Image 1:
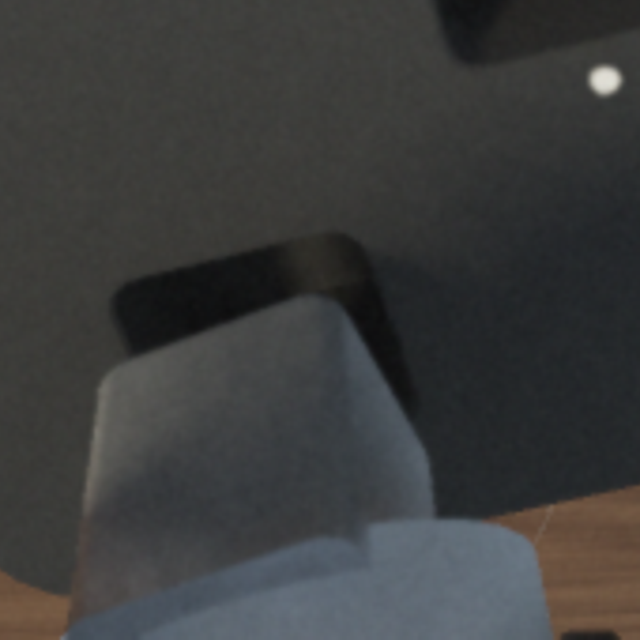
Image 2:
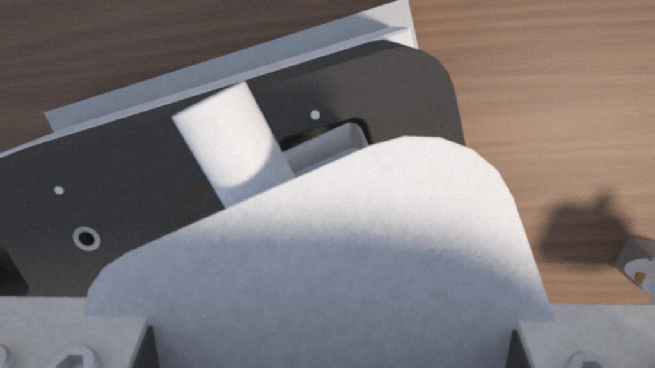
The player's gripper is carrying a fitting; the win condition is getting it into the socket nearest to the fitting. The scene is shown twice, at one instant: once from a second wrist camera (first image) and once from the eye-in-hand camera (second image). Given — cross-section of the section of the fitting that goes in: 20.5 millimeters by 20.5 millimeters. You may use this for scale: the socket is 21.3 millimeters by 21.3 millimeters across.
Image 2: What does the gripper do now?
Turn the fitting 8° clockwise, as seen from its tail end. Then slide it straight in.

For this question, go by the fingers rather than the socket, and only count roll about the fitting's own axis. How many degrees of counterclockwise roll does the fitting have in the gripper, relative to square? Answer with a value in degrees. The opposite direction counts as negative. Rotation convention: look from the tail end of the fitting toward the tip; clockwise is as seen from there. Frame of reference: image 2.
25

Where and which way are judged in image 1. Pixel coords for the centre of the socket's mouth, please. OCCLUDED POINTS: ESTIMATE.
(267,357)

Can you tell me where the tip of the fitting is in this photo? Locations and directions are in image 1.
(266,415)

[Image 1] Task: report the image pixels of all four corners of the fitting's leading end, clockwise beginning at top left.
(99,370), (327,285), (427,459), (209,536)

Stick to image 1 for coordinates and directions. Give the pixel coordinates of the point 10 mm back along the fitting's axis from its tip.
(266,529)

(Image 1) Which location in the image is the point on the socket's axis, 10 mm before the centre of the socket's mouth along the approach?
(267,460)

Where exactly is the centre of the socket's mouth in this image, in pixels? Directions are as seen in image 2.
(332,170)

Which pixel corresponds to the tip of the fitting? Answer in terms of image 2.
(332,177)

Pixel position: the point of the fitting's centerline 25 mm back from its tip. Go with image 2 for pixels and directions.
(332,226)

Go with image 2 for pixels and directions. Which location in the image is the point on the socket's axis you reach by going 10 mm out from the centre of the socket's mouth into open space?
(332,184)

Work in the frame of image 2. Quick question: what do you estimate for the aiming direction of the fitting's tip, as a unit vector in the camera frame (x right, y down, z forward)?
[0.01, -0.35, 0.94]

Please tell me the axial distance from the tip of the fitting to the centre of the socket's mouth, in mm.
6

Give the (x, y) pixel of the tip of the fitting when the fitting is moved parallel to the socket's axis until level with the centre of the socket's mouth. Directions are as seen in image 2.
(333,169)

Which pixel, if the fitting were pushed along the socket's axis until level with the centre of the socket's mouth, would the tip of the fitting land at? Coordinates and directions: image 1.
(266,359)

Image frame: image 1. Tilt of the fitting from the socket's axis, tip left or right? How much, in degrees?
0°

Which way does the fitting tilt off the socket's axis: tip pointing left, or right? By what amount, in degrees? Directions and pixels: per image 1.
0°
